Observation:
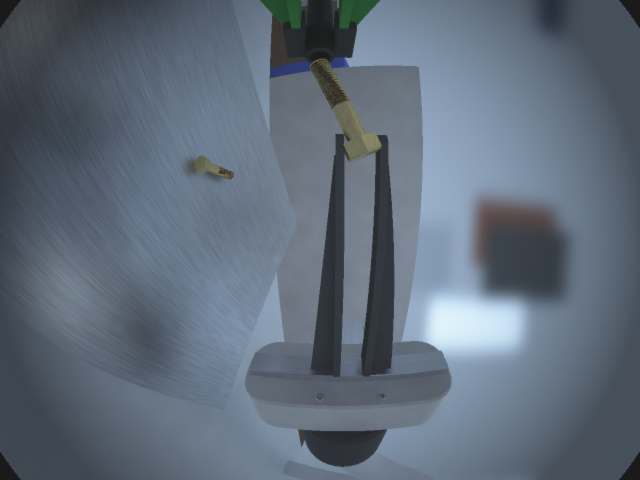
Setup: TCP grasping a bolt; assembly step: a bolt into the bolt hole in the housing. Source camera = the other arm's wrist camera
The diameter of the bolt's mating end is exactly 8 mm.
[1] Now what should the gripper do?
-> Tilt the bolt's tail end 24° left and 7° towards the camera, pivoting on its leading end. Move the bolt 0.7 mm right and 5.5 mm away from the camera. Then push it straight in.
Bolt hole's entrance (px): (320, 57)
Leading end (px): (318, 63)
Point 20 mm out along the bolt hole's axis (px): (320, 93)
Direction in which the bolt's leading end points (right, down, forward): [-0.40, -0.90, -0.15]
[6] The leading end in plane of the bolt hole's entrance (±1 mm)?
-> No
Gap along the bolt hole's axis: 8.5 mm
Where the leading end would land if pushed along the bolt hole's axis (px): (318, 49)
